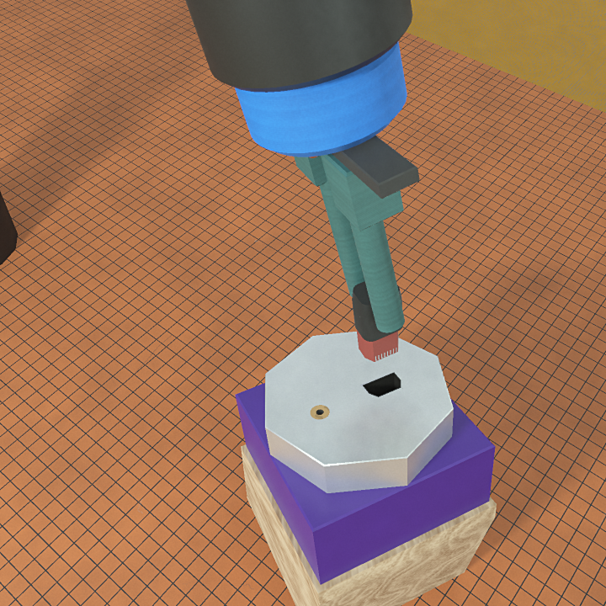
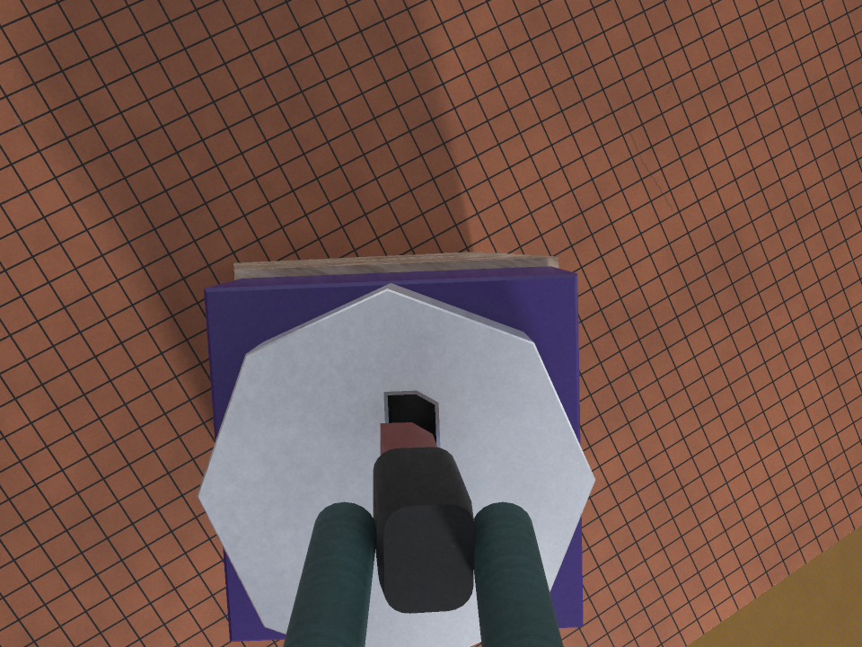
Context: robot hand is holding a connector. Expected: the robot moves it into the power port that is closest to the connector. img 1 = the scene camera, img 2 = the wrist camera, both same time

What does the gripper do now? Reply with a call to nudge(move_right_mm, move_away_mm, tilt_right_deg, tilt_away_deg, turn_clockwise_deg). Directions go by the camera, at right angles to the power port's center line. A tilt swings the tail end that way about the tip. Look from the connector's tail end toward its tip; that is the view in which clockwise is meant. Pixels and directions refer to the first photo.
nudge(0.9, -0.7, 2, 8, -2)
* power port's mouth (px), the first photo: (383, 385)
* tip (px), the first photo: (380, 349)
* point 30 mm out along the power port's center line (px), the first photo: (382, 342)
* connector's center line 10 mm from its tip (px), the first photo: (379, 336)
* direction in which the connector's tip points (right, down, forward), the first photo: [0.13, 0.69, 0.71]
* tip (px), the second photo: (406, 463)
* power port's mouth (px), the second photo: (412, 431)
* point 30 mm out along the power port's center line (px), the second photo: (410, 468)
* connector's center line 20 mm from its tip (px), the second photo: (415, 501)
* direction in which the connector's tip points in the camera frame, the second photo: [-0.12, -0.20, 0.97]
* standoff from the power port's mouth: 25 mm
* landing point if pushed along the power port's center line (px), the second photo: (408, 433)
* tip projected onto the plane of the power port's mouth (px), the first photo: (382, 384)
